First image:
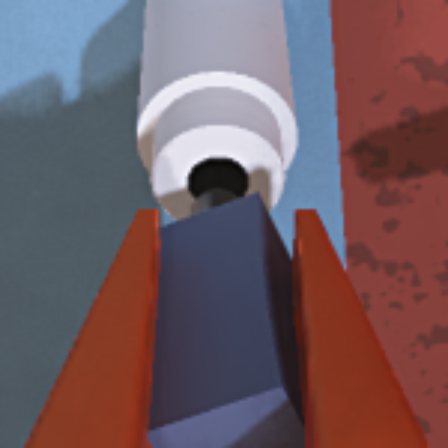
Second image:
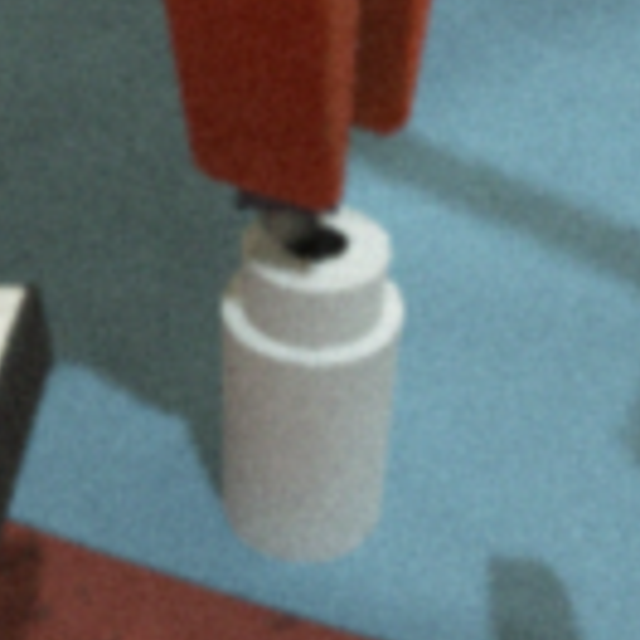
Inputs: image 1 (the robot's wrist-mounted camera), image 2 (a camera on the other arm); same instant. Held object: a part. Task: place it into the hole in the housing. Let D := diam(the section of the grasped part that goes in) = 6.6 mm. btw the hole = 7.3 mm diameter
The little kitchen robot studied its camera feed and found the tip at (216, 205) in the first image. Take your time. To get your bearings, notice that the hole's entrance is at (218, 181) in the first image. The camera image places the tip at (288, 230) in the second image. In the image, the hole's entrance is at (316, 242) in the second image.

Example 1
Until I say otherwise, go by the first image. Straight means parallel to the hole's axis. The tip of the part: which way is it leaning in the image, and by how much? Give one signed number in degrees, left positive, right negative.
1.8°

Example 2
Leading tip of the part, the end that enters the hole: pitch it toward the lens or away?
Toward the lens

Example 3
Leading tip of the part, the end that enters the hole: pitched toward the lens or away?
Away

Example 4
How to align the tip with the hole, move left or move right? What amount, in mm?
right, 0.2 mm

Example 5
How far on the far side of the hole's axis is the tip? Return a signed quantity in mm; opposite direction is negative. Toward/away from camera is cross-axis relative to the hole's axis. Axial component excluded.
3.3

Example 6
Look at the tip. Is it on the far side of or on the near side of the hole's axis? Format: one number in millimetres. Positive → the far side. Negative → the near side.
3.3
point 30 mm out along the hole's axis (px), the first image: (222, 378)
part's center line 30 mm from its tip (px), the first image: (230, 398)
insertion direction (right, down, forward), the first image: [-0.02, -0.48, 0.88]
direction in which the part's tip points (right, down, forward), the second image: [-0.10, 0.80, 0.60]
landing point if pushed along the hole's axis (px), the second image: (288, 232)
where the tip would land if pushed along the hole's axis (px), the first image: (216, 204)
